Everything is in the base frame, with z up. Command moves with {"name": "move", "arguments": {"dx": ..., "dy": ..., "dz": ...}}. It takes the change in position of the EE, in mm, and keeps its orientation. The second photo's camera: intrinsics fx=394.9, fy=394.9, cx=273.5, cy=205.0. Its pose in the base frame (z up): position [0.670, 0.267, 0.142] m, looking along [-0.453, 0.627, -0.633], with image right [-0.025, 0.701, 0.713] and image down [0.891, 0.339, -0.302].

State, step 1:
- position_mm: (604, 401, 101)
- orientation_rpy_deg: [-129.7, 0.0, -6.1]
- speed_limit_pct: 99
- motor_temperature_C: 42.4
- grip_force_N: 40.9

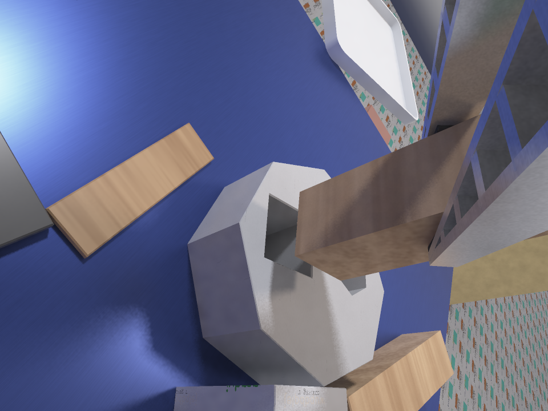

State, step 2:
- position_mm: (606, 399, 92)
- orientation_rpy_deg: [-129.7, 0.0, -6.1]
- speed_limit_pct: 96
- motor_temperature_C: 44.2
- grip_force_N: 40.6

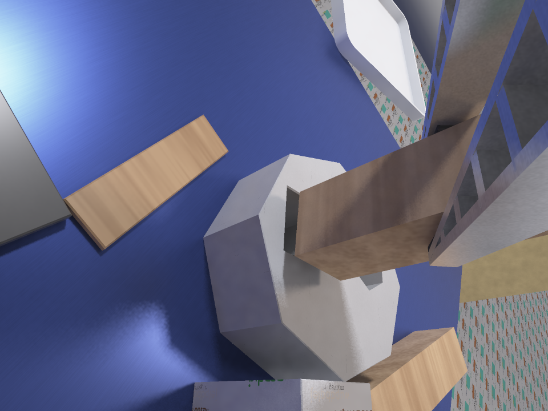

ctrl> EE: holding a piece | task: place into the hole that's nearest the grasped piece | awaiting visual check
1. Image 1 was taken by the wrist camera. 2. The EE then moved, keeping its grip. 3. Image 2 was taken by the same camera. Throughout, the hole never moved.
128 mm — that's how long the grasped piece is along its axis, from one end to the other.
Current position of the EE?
(606, 399, 92)
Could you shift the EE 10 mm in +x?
{"name": "move", "arguments": {"dx": 10, "dy": 0, "dz": 0}}
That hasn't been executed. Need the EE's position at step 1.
(604, 401, 101)
